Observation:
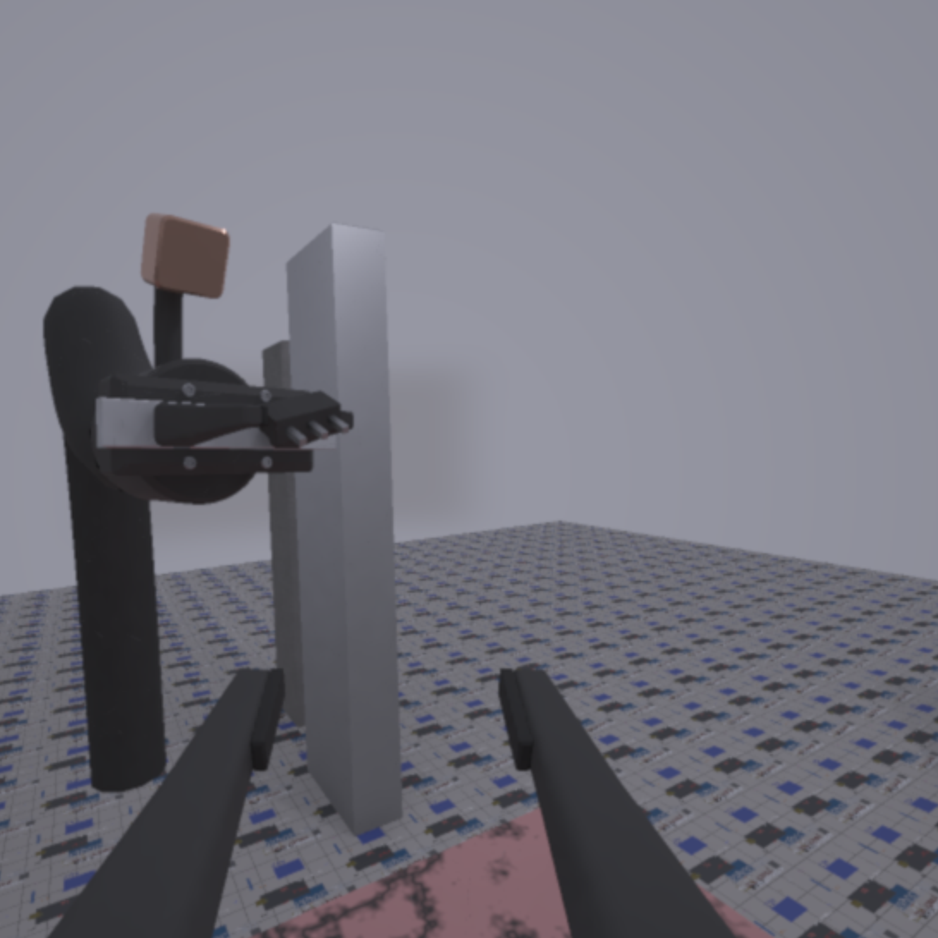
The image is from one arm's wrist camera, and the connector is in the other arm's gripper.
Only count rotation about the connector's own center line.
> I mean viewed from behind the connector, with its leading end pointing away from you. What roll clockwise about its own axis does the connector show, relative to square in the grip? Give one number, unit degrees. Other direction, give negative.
17
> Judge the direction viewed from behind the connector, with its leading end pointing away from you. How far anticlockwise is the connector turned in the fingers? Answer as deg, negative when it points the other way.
-17
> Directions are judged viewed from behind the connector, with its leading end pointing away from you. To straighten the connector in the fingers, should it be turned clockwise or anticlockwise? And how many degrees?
Anticlockwise, 17 degrees
